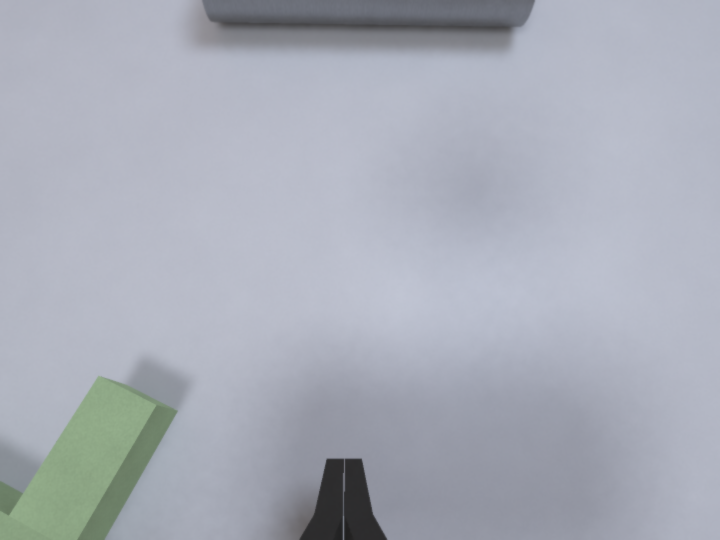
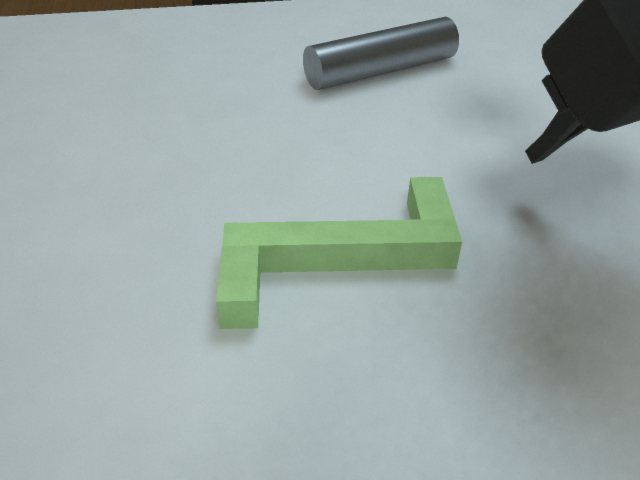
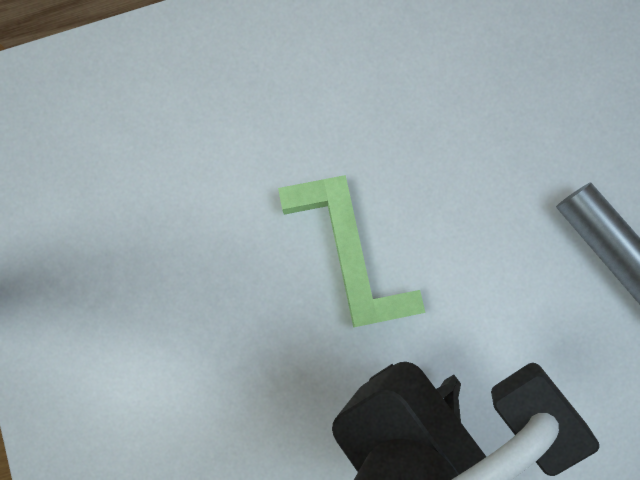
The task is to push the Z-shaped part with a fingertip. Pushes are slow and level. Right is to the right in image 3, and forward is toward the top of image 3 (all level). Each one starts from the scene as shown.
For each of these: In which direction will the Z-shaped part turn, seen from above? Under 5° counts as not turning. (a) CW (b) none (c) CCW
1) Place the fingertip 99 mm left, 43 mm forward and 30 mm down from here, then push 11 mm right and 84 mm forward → c
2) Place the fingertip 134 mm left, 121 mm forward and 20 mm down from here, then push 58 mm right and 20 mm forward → a
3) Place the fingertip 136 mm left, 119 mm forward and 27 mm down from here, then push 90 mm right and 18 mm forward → a
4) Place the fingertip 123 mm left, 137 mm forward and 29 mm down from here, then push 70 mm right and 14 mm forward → a
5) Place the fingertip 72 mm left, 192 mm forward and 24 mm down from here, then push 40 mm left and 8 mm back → c
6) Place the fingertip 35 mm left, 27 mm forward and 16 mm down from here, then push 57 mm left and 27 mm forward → a
